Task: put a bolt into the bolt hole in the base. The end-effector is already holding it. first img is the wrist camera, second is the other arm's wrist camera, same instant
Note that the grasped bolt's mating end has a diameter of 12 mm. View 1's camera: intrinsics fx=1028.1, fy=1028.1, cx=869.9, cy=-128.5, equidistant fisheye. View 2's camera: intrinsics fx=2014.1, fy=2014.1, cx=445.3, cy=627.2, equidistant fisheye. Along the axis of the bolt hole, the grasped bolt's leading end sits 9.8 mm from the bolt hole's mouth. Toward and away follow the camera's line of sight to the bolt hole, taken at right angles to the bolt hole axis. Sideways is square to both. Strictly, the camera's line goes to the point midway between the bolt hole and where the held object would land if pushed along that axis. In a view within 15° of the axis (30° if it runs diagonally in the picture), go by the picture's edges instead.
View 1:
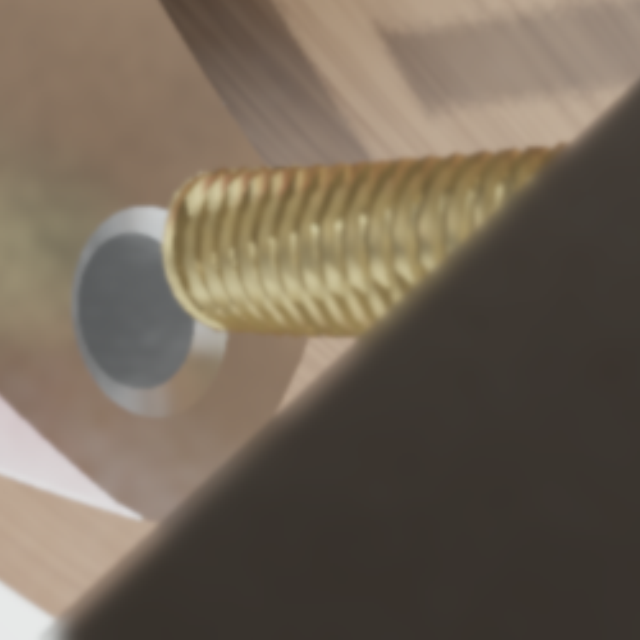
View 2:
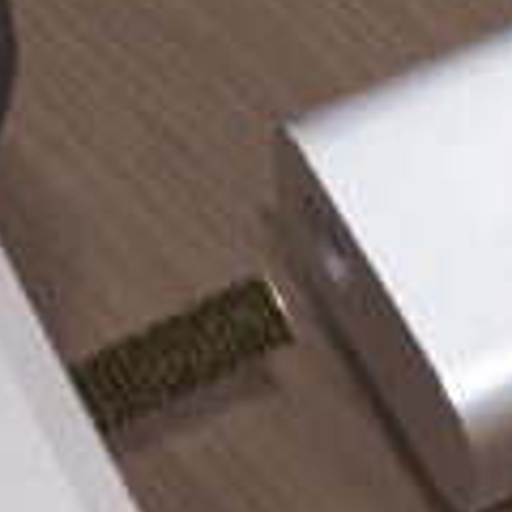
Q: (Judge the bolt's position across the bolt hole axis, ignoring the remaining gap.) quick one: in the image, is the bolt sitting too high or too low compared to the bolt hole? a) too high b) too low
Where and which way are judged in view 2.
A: b
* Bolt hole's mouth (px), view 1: [153, 312]
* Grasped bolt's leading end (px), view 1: [218, 250]
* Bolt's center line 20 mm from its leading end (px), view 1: [431, 249]
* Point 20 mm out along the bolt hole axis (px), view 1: [335, 325]
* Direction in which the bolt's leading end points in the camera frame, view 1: [-0.97, 0.18, 0.15]
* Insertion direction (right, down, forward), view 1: [-0.97, 0.18, 0.15]
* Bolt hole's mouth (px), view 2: [327, 242]
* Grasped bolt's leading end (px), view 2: [278, 307]
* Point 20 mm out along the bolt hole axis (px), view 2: [195, 304]
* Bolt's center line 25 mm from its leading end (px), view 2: [113, 387]
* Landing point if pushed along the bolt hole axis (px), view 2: [342, 276]
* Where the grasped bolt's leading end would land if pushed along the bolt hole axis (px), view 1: [138, 247]
